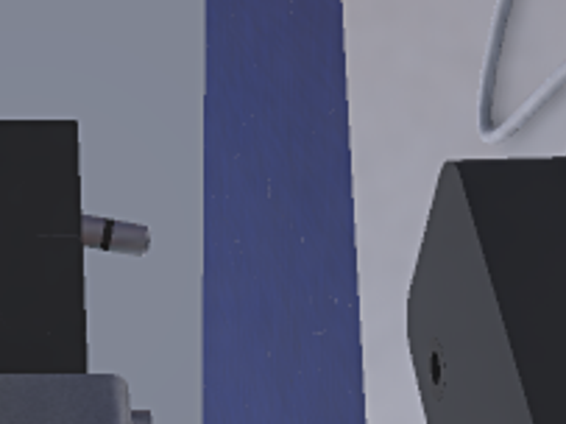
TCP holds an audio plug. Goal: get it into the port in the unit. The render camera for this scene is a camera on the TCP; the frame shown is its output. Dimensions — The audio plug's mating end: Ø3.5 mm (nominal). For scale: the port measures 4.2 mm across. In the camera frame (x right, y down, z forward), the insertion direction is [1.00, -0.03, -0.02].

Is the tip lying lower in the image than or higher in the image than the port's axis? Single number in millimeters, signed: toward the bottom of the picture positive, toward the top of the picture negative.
-15
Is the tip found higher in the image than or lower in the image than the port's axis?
Higher
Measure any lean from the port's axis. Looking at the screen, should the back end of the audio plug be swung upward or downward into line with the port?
downward
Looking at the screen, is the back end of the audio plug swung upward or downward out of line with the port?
upward
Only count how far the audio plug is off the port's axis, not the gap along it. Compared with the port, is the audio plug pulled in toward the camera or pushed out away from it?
Pulled in
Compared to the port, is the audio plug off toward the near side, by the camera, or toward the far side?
Toward the near side, 18 mm.
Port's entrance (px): [435, 368]
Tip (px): [149, 242]
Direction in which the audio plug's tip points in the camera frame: [0.98, 0.18, 0.00]
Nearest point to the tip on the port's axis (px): [143, 376]
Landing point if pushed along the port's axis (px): [474, 232]
